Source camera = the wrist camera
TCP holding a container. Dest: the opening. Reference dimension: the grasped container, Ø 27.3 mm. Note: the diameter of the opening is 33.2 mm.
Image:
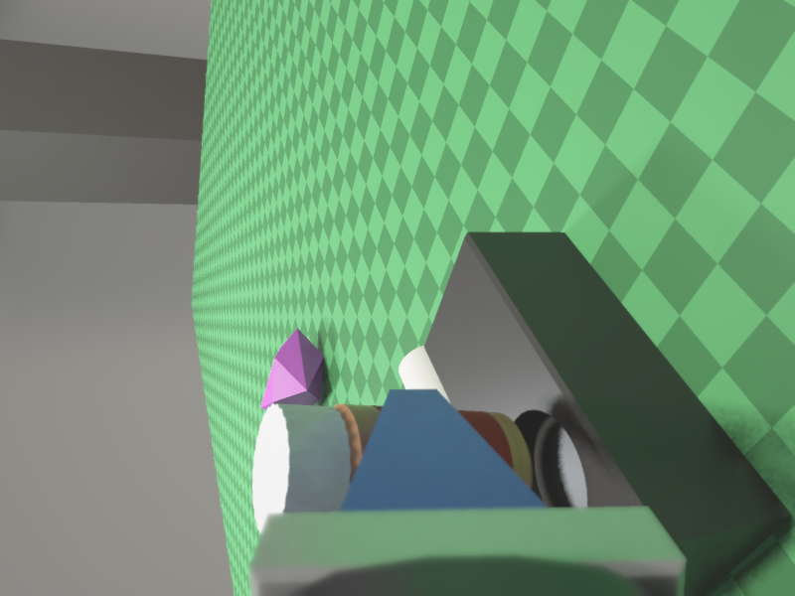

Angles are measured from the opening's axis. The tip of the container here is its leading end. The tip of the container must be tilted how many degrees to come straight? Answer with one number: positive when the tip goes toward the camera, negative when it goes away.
+5°
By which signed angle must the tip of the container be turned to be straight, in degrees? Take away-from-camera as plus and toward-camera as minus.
-5°
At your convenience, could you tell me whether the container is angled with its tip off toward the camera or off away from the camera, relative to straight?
Away
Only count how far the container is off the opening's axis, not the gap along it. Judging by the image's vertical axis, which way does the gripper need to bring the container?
Down
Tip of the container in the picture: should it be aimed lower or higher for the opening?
higher
